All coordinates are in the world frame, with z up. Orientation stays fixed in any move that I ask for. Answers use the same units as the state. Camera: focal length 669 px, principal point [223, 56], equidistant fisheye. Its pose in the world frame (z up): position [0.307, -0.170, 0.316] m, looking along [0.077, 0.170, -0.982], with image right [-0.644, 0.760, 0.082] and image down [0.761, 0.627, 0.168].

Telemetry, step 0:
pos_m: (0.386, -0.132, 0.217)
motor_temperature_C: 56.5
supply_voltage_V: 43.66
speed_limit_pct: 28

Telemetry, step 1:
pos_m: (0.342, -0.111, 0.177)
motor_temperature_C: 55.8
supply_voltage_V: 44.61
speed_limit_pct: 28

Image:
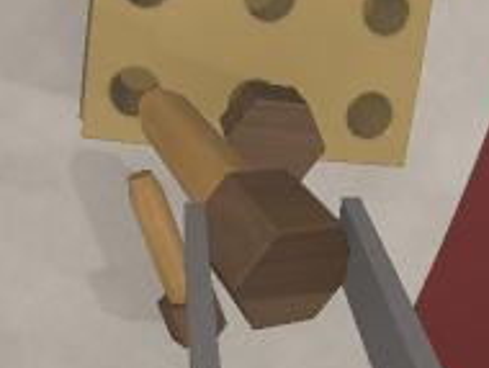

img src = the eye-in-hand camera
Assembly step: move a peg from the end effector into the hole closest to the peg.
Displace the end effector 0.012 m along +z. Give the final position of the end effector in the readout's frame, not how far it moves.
(0.342, -0.111, 0.189)

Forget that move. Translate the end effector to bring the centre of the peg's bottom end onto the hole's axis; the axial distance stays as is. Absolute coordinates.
(0.349, -0.116, 0.177)

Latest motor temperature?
55.8 C
